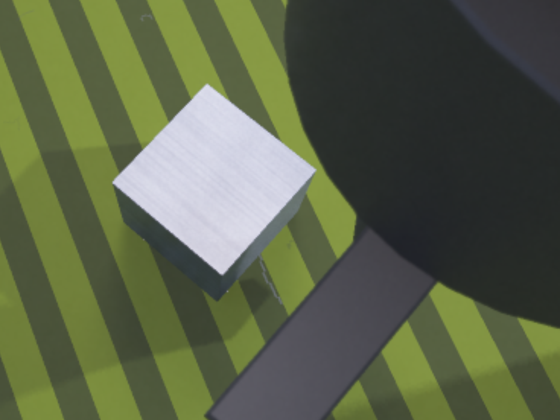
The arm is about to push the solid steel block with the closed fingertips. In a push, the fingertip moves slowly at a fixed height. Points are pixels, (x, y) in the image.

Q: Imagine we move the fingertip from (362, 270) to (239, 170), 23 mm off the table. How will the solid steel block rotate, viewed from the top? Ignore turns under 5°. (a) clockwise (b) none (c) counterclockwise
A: c
